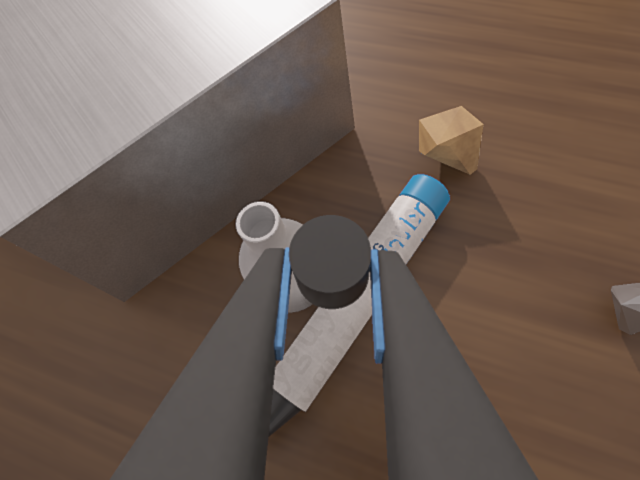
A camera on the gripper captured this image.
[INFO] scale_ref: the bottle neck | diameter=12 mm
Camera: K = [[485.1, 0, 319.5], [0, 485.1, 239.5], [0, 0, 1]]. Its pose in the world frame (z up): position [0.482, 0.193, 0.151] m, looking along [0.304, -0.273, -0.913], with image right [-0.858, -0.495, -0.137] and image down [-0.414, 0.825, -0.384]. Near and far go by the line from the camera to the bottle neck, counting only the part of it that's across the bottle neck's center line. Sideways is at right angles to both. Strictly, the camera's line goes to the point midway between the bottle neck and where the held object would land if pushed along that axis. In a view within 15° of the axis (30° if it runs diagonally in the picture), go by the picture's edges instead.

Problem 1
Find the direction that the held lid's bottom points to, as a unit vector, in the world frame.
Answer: [0.07, 0.03, -1.00]
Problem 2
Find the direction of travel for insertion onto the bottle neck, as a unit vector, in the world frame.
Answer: [0.00, 0.00, -1.00]
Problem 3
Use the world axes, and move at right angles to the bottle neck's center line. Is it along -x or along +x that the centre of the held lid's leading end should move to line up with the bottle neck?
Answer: +x
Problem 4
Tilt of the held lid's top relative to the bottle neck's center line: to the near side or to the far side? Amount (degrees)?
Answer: near side, 2.1°
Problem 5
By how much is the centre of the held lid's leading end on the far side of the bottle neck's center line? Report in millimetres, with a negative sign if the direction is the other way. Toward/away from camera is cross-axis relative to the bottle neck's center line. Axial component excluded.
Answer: -24.8
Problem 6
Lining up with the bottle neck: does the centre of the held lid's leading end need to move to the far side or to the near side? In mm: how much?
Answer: far side, 24.8 mm
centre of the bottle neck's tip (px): (257, 221)
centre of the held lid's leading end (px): (332, 273)
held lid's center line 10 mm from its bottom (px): (330, 259)
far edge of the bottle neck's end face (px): (249, 204)
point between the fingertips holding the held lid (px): (331, 254)
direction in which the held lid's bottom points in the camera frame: [0.06, 0.38, 0.92]
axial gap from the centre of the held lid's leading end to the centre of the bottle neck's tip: 4.9 mm
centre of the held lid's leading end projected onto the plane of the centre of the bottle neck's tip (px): (334, 280)
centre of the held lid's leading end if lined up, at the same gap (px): (252, 213)
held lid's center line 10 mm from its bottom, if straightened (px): (327, 259)
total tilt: 4.3°
